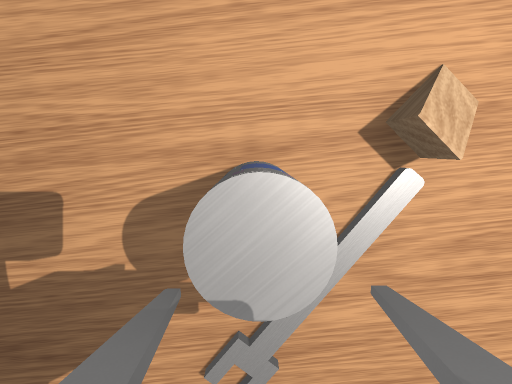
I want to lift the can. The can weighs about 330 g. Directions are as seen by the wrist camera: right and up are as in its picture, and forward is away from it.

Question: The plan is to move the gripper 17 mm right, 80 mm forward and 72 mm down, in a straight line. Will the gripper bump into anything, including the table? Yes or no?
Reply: No
